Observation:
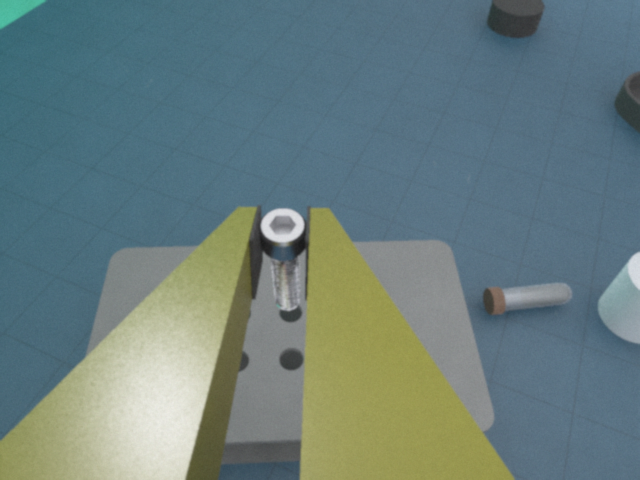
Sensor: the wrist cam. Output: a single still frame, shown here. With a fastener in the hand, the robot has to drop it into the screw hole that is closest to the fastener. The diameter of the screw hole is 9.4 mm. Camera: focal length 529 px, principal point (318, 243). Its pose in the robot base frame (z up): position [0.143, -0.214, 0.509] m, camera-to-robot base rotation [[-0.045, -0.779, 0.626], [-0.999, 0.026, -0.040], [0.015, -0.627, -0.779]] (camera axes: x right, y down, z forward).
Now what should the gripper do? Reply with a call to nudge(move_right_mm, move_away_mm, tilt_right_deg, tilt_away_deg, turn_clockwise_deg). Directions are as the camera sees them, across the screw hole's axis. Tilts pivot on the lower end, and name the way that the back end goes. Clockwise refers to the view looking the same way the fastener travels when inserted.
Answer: nudge(0.1, 1.2, 0, 3, 0)
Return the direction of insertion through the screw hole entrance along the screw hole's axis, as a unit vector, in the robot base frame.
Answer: [0.00, 0.00, -1.00]
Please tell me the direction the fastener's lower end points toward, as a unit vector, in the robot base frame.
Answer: [0.05, 0.00, -1.00]
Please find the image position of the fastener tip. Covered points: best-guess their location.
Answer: (287, 300)
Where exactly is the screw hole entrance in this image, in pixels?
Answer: (291, 359)
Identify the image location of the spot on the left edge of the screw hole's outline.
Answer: (278, 359)
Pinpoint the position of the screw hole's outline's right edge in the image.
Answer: (303, 358)
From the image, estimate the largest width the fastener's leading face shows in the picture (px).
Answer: 24 px
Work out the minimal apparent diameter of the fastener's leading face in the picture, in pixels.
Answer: 21 px
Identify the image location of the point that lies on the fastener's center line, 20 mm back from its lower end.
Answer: (285, 264)
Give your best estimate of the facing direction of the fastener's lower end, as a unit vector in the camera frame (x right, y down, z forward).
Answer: [-0.01, 0.59, 0.81]
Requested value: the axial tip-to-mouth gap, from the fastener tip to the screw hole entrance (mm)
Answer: 42.8 mm
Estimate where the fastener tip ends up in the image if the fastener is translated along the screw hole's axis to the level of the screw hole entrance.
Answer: (291, 361)
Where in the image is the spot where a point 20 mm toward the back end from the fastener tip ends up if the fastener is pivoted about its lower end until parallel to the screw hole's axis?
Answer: (285, 261)
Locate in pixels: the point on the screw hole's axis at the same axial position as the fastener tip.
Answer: (287, 296)
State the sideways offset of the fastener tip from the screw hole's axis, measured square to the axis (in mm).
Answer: 1.2 mm
